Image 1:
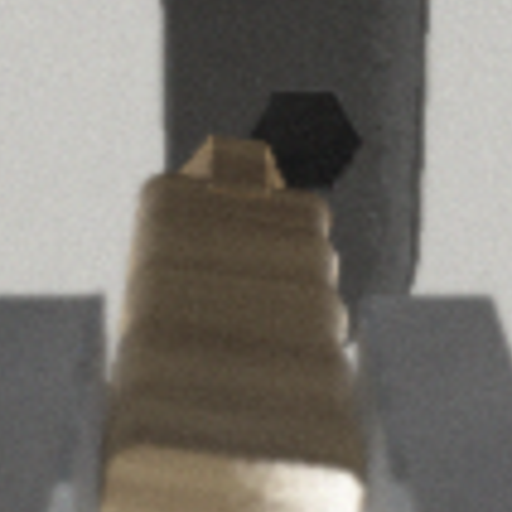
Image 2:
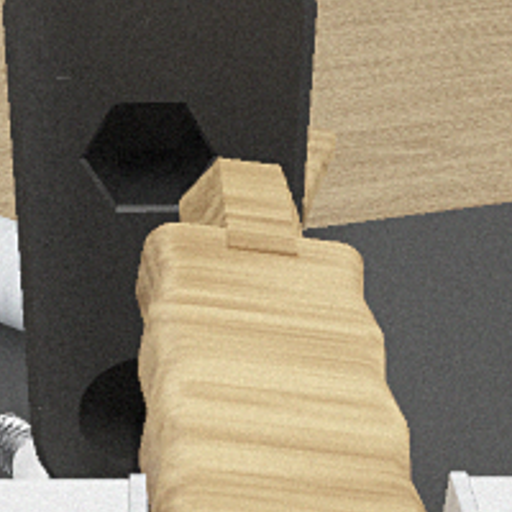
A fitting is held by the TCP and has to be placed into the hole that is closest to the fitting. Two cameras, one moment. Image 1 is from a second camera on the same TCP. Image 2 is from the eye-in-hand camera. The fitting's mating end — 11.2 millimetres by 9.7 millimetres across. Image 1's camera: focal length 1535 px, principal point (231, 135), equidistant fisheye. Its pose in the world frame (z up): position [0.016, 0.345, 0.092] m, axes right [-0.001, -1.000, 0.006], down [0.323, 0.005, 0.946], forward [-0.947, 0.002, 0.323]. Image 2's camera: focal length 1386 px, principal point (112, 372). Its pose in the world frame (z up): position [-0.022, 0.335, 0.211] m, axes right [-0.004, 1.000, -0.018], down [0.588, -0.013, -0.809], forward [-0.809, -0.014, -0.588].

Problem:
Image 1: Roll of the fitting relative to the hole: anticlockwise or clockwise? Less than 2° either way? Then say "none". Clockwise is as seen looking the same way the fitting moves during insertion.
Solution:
Clockwise
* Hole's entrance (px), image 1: (304, 141)
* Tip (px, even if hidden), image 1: (231, 180)
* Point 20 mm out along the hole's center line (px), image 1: (313, 207)
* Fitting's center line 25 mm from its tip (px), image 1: (231, 279)
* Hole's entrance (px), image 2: (149, 158)
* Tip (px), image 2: (238, 206)
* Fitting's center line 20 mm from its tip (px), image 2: (256, 328)
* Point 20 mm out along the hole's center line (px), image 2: (153, 265)
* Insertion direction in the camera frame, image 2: [0.00, -0.59, 0.81]
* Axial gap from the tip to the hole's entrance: 10.8 mm
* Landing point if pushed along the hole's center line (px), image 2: (231, 152)
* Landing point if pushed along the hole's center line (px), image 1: (231, 146)
